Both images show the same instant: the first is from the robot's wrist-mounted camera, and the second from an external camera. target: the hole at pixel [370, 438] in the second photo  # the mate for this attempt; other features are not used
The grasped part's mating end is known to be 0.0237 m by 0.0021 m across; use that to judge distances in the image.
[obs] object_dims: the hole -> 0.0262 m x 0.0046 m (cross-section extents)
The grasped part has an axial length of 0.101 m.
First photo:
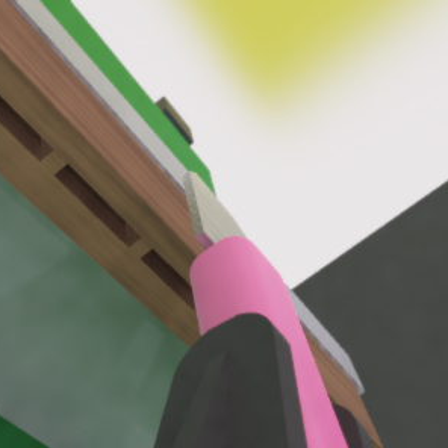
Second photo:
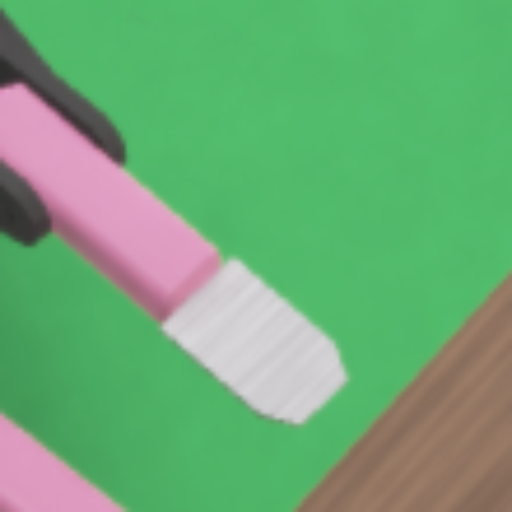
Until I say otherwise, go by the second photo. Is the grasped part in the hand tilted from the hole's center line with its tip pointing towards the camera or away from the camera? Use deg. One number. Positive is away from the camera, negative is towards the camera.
-1
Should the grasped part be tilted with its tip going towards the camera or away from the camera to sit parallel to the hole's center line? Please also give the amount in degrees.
1° away
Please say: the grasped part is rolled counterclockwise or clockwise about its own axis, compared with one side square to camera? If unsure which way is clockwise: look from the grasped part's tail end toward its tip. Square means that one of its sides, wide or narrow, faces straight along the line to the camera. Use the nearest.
Counterclockwise
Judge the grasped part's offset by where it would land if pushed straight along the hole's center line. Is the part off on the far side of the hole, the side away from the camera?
No
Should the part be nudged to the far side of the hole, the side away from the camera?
Yes
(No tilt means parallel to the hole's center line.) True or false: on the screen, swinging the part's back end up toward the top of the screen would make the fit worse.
True
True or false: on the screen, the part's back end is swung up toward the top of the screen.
True
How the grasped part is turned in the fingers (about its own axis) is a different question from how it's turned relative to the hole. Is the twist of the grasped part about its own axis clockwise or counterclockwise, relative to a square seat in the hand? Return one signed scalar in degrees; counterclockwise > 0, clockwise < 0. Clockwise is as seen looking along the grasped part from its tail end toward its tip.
0
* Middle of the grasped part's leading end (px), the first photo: (213, 197)
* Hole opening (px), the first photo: (99, 207)
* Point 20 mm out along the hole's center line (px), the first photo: (102, 249)
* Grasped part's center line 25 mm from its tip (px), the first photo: (227, 245)
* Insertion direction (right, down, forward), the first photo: [-0.22, -0.63, 0.75]
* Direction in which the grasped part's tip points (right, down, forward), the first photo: [-0.19, -0.59, 0.78]
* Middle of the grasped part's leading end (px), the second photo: (323, 403)
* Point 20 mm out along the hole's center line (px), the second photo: (301, 385)
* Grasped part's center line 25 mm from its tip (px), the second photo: (239, 331)
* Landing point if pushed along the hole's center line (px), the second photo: (351, 425)
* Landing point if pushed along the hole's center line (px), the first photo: (208, 182)
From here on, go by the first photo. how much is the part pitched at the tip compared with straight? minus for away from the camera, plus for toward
-3°
